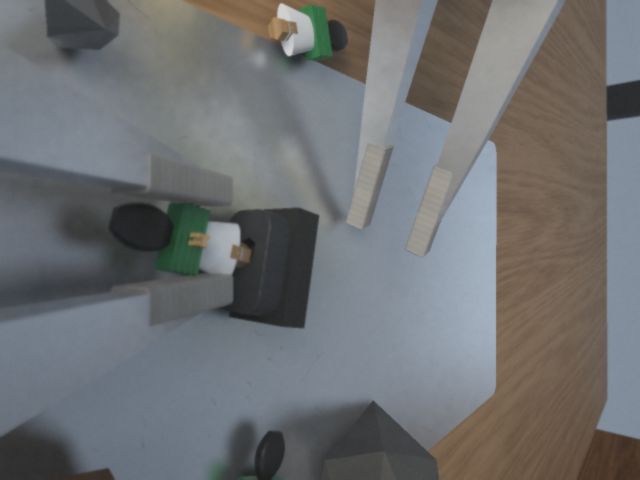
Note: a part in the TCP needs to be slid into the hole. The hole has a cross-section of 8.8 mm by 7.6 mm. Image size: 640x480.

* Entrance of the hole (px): (246, 249)
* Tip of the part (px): (242, 256)
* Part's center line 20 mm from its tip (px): (196, 242)
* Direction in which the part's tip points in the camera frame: [0.55, 0.23, 0.80]
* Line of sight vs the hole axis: 50°
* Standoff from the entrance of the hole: 0.12 cm
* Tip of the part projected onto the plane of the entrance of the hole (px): (245, 256)
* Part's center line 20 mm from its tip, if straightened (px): (193, 244)

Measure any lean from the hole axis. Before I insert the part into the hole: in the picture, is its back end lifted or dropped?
Lifted

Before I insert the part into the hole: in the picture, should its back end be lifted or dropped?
Dropped

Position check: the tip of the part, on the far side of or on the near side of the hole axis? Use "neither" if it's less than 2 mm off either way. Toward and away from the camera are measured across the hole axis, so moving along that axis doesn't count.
neither

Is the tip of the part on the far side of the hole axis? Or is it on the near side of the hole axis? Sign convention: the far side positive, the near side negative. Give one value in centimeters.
-0.05

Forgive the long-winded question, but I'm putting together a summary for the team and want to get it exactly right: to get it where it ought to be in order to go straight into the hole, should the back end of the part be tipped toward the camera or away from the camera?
Away

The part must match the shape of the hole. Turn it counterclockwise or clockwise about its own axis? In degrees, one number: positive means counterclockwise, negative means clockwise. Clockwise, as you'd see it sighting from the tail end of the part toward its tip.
1
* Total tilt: 5°
